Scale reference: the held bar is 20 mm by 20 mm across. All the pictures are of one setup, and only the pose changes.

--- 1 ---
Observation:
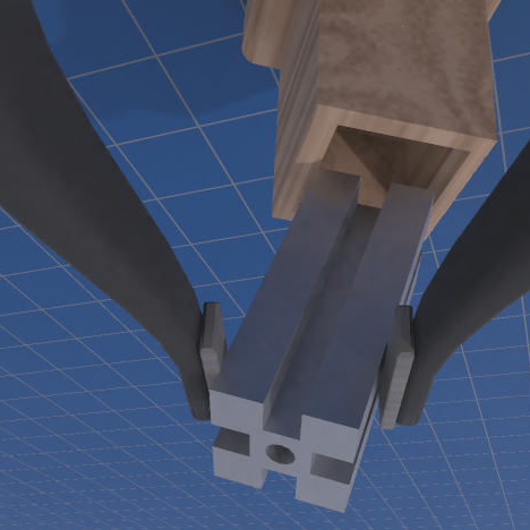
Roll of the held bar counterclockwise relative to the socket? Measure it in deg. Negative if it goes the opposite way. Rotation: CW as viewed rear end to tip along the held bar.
15.0

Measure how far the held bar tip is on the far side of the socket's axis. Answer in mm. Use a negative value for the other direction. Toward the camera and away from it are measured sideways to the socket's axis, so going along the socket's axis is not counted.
2.9

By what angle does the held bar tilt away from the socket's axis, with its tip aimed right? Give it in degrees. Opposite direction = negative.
13.4

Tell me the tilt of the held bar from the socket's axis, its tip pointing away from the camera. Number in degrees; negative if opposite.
17.9

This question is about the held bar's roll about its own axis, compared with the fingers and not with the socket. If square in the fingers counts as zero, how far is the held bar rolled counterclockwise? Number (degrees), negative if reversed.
-2.4

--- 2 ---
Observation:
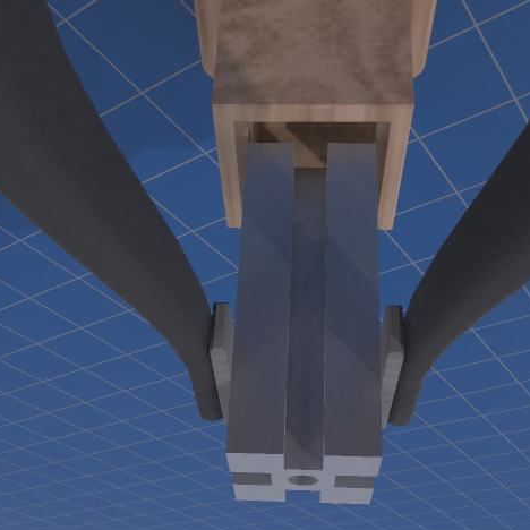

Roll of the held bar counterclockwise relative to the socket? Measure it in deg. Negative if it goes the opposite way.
0.0

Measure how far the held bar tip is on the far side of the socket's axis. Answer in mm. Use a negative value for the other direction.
0.0

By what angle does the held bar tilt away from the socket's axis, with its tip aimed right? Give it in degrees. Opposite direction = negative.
0.0

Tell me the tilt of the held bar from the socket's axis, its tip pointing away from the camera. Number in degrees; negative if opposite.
0.0

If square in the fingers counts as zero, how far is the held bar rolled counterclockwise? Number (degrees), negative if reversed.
0.0

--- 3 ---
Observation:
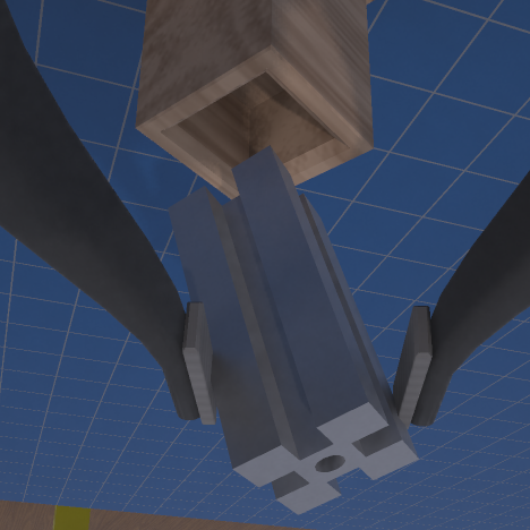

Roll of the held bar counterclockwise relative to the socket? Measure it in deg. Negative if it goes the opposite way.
-11.2

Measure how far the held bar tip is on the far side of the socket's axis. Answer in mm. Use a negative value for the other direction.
1.3

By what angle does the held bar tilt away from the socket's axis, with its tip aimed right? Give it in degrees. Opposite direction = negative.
-13.7

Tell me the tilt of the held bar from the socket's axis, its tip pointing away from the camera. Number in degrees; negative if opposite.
13.1

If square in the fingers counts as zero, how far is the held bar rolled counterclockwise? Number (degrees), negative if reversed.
26.8

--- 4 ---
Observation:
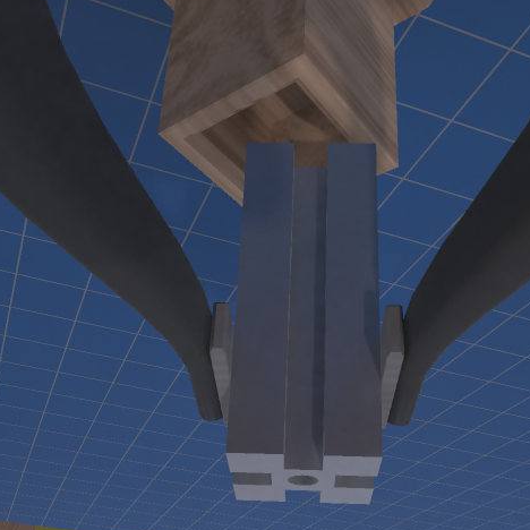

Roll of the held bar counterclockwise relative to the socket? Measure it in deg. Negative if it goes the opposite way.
-34.4

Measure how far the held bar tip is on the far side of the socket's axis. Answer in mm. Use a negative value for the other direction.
-3.9

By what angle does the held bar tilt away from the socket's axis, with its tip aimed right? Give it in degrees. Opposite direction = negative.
0.0

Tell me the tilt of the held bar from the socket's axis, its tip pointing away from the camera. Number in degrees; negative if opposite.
0.0

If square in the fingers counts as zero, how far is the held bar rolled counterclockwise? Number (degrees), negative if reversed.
0.0
